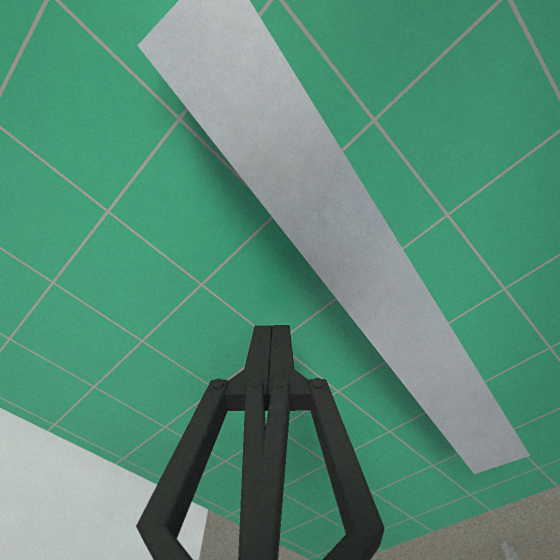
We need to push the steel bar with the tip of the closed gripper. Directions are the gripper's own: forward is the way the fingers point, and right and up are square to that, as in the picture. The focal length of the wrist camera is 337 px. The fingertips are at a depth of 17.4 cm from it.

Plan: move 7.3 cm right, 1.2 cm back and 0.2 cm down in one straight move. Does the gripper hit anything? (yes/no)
yes

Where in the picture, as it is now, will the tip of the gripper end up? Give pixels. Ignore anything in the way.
[422, 350]

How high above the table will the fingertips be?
2.7 cm
